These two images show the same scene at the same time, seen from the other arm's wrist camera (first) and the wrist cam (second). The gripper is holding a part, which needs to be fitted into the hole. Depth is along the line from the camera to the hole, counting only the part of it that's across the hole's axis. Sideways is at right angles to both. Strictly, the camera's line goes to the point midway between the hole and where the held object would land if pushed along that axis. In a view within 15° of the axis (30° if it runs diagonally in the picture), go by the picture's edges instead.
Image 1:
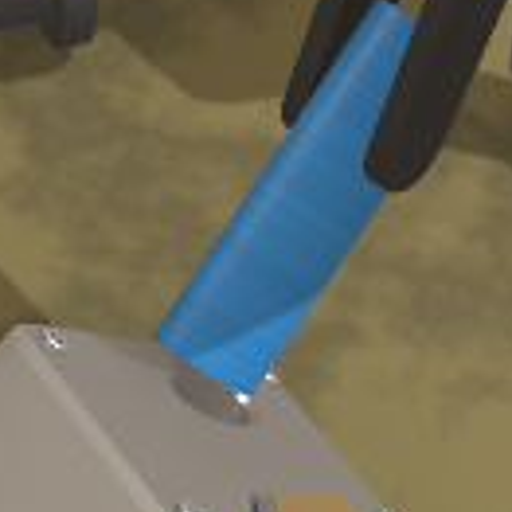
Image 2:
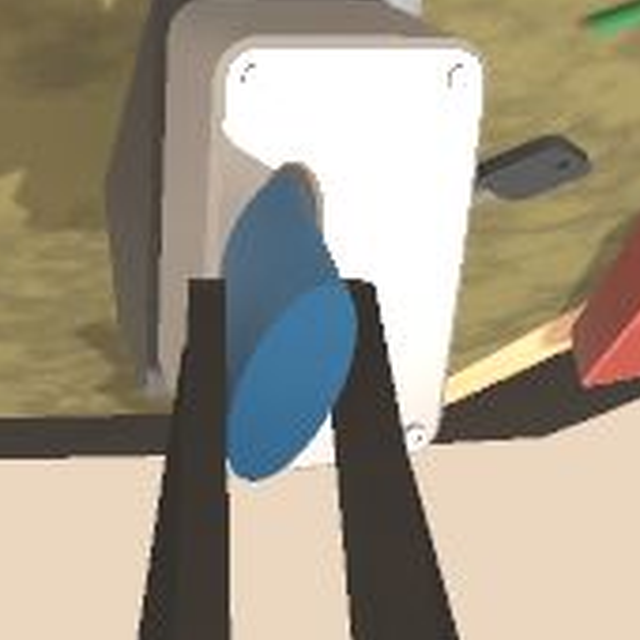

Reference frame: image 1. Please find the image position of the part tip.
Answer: (202, 368)
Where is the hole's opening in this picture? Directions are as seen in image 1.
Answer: (215, 397)
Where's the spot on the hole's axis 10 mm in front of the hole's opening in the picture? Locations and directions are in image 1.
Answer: (261, 347)
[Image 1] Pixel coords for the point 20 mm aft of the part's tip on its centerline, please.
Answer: (280, 252)
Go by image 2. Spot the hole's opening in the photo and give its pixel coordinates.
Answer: (288, 235)
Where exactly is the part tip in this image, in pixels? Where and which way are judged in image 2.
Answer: (260, 243)
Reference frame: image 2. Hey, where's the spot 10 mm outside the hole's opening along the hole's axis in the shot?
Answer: (310, 263)
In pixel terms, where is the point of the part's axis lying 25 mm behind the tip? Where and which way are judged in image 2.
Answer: (270, 291)
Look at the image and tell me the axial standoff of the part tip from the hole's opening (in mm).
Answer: 1.4
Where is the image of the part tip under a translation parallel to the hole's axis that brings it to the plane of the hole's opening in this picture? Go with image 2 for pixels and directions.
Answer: (258, 239)
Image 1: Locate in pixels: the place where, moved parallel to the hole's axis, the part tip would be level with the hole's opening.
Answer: (195, 375)
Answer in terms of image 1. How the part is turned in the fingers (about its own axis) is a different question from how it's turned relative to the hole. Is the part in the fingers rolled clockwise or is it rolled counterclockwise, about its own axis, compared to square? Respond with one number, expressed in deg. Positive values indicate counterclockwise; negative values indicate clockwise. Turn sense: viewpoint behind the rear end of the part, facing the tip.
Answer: -24
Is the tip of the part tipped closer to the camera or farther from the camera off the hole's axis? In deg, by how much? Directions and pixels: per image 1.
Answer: 14 deg closer
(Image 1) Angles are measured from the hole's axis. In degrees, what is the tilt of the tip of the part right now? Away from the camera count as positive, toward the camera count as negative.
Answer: -14°
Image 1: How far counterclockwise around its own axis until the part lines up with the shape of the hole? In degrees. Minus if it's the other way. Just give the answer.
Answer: 23
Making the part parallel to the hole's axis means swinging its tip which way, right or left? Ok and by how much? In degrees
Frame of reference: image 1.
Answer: 9 deg left
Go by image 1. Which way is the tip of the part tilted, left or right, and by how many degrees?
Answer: Right, 9 degrees
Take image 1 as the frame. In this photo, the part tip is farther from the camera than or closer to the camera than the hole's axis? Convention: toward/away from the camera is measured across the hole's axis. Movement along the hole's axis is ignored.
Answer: Farther
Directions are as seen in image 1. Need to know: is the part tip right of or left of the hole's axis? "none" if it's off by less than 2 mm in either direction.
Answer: Left
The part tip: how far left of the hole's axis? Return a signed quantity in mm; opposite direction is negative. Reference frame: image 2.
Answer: 4.5
